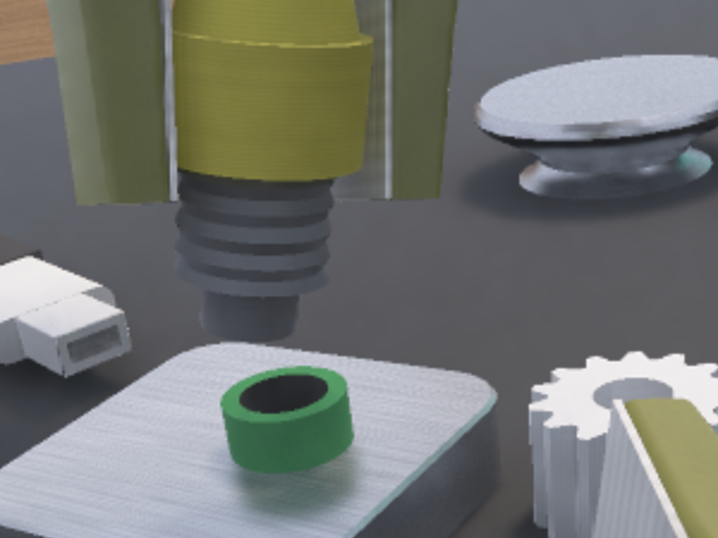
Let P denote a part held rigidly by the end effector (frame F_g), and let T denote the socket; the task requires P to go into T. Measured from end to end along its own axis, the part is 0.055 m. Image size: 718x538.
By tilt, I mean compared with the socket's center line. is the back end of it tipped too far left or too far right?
right

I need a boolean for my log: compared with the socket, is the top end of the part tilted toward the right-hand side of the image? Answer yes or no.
yes

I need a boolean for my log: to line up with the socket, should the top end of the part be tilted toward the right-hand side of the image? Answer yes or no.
no

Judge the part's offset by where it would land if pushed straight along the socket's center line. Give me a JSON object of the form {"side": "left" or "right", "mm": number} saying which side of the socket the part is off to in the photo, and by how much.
{"side": "left", "mm": 4}

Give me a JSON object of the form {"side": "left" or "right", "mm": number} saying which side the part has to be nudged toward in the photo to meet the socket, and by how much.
{"side": "right", "mm": 4}

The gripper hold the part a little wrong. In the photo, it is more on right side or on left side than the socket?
Left side

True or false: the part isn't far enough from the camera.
True

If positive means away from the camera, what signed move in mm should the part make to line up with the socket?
+13 mm

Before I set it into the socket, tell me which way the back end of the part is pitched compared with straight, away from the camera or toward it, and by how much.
Away from the camera by 3°

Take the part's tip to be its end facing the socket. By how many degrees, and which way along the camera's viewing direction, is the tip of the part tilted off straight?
3° toward the camera

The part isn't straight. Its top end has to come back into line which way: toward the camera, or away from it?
toward
